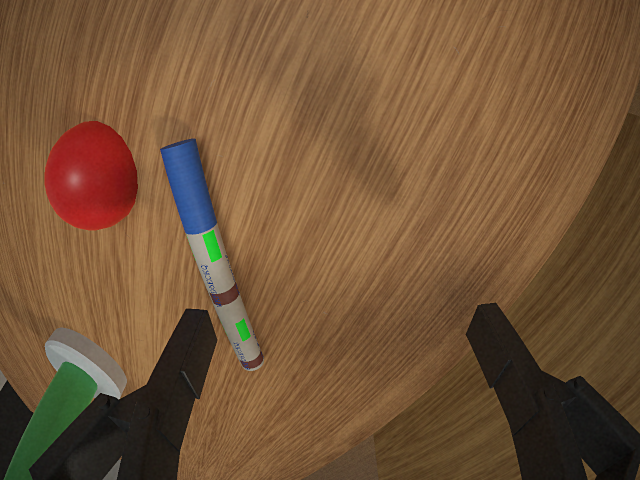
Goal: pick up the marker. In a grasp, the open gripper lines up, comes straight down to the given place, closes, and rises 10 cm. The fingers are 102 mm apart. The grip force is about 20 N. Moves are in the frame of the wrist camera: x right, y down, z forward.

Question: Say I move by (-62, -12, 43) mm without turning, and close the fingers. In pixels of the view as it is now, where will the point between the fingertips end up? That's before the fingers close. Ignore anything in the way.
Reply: (220, 278)

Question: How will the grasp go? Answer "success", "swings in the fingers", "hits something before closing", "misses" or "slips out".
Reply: success

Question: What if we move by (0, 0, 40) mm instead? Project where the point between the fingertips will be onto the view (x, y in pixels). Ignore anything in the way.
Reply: (339, 304)

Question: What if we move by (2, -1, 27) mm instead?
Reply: (346, 307)

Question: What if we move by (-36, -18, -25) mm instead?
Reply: (228, 290)

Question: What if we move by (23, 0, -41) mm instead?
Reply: (451, 368)

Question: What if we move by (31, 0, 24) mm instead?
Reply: (409, 310)

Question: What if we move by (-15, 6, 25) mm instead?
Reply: (308, 323)

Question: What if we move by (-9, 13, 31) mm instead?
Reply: (322, 335)
